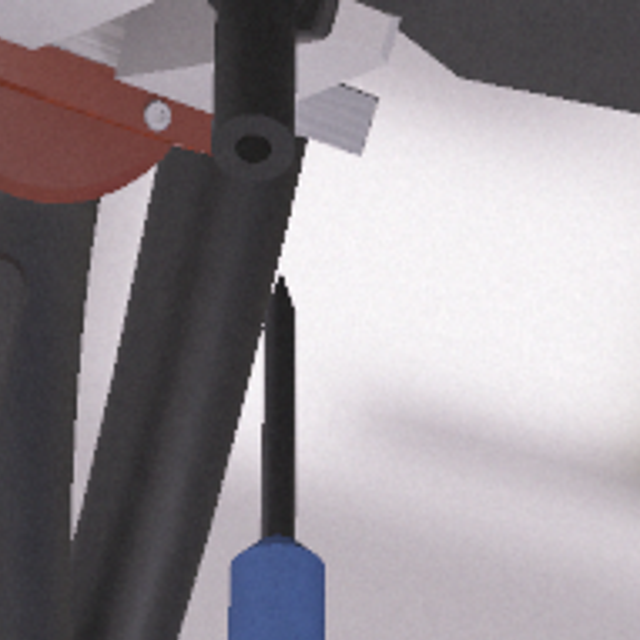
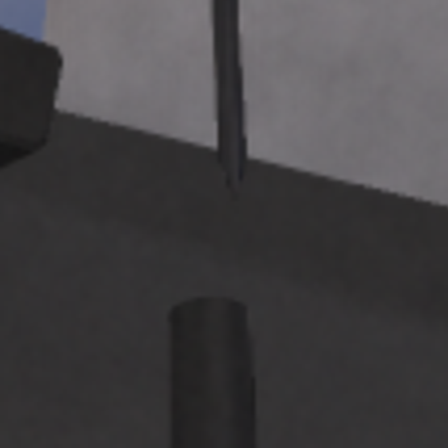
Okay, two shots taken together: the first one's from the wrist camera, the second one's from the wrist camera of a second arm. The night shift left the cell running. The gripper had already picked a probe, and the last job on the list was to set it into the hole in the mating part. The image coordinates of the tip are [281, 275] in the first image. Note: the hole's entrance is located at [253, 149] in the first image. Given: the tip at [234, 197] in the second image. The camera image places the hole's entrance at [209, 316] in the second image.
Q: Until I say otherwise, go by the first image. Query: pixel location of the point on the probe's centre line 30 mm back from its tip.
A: [277, 567]
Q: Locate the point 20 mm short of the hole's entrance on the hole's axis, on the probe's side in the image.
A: [249, 326]
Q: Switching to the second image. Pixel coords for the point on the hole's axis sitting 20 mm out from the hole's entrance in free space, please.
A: [203, 141]
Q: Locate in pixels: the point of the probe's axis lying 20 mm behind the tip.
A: [226, 41]
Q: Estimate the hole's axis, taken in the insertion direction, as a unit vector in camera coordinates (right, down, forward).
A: [0.00, 0.84, -0.54]
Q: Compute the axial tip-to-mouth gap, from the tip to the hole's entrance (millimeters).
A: 13.4 mm
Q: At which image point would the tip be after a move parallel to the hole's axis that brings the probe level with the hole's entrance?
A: [240, 317]
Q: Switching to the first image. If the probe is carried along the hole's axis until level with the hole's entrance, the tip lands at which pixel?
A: [282, 159]
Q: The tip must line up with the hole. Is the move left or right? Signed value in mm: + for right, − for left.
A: -2.7
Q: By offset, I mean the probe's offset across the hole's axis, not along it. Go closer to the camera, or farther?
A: Closer.
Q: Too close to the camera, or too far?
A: Too far.
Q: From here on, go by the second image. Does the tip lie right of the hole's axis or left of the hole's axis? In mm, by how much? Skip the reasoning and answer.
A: right, 2.9 mm
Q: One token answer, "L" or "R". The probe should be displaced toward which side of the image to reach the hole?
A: L
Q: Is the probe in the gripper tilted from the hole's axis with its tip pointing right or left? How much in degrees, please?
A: 0 deg
